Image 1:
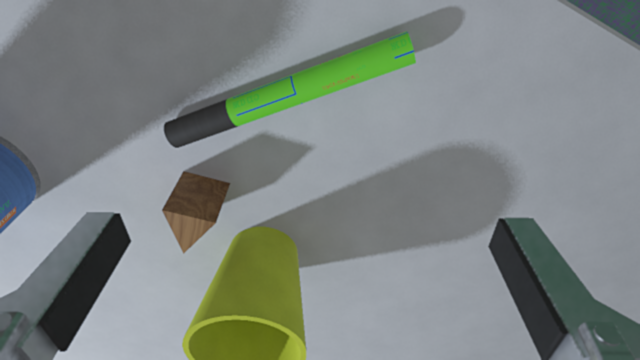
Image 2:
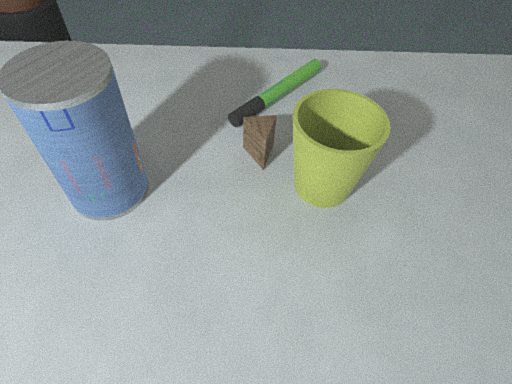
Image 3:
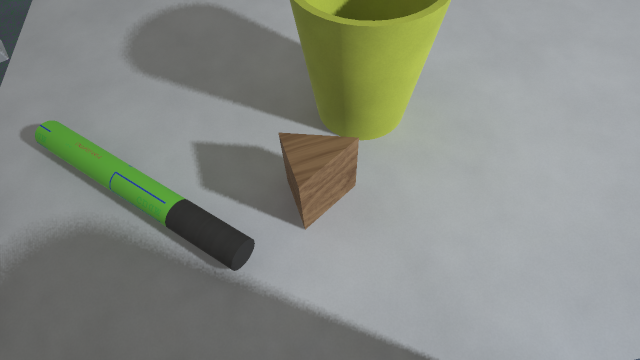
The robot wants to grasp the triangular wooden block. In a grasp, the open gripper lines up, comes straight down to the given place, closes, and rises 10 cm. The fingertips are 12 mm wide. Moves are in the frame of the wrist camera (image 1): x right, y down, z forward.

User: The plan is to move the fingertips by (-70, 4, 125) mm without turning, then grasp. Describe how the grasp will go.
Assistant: It's held firmly, and lifts cleanly.

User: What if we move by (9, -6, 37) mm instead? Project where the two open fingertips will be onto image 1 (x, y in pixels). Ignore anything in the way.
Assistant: (198, 199) and (473, 203)

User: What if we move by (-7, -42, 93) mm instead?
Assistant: (201, 129) and (400, 131)

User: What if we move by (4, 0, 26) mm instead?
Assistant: (173, 218) and (471, 222)

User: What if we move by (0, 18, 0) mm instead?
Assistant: (126, 288) and (492, 294)
